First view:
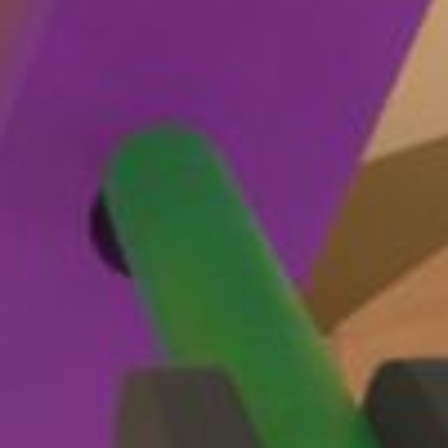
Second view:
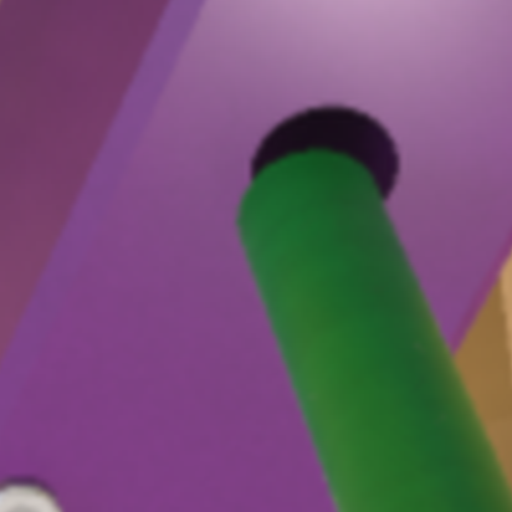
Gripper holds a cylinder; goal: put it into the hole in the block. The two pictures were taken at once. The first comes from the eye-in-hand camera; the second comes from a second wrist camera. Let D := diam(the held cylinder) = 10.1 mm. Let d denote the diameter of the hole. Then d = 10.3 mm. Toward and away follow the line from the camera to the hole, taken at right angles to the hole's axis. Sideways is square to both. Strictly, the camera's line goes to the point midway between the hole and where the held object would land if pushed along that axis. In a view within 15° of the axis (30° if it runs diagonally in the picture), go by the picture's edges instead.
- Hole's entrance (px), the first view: [152, 221]
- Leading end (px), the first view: [165, 185]
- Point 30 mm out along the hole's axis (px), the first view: [230, 353]
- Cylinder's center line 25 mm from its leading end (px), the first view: [212, 287]
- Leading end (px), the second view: [308, 214]
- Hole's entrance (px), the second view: [324, 171]
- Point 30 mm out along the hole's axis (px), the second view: [401, 417]
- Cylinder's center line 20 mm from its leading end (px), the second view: [372, 374]
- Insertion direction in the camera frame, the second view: [-0.02, -0.53, 0.84]
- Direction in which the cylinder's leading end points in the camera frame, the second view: [-0.08, -0.53, 0.84]
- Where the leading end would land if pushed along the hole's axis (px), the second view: [307, 211]
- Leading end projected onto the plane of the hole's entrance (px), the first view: [164, 183]

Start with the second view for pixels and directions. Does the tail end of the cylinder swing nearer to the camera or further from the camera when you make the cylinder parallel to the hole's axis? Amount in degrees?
1.1 degrees nearer

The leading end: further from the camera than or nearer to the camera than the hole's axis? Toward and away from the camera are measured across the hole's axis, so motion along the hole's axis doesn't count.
Further

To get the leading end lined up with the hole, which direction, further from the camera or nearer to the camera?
Nearer

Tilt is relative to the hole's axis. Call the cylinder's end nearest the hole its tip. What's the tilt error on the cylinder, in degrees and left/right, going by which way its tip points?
3.0° left

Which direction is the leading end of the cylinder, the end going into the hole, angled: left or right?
left

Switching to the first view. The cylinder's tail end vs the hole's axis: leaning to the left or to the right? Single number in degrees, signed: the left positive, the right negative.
2.6

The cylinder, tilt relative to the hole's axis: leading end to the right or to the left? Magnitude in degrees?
2.6 degrees right
